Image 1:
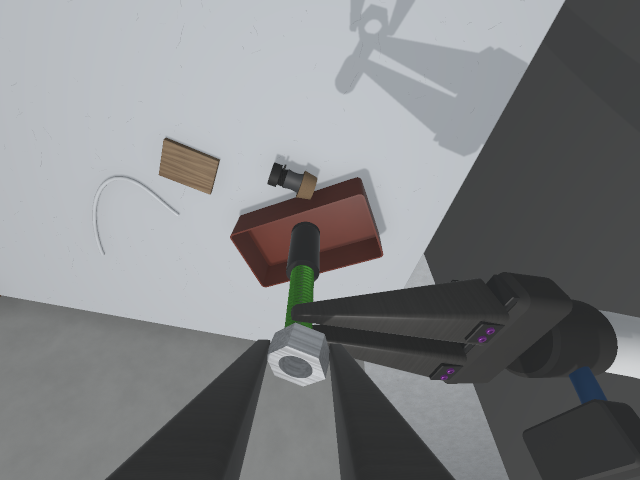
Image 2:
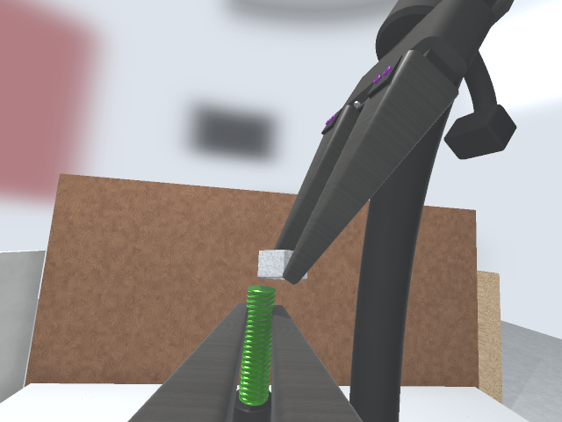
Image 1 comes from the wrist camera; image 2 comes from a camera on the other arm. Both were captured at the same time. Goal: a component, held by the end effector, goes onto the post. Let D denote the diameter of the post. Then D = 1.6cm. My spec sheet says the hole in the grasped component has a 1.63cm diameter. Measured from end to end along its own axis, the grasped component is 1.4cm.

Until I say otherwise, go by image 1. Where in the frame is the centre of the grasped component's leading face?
(303, 343)

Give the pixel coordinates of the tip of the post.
(297, 344)

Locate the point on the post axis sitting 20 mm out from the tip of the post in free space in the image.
(294, 380)

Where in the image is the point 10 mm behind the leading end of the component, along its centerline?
(297, 360)

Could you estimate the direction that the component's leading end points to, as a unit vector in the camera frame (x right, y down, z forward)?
[0.21, -0.54, 0.81]

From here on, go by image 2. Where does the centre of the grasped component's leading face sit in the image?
(281, 278)

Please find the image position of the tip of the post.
(262, 288)

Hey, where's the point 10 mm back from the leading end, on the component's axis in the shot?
(282, 260)

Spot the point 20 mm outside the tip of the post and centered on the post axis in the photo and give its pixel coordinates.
(264, 251)

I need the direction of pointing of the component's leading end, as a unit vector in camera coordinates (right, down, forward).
[-0.03, 0.96, -0.29]

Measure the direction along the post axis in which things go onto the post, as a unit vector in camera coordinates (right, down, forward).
[-0.07, 0.99, -0.09]

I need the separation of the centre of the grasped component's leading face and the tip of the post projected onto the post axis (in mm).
5.9 mm

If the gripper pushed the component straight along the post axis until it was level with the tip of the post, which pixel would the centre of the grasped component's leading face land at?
(280, 289)

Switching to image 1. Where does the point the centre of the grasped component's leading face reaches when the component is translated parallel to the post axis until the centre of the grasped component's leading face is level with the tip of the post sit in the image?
(303, 333)

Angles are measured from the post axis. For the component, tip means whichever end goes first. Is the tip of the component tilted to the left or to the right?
The tip is tilted to the right.

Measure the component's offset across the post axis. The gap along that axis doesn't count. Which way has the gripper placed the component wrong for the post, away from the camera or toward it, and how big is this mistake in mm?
Toward the camera, 9.7 mm.

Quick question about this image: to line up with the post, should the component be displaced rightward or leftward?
It should be displaced leftward.

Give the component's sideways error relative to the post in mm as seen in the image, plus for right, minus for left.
+2.9 mm
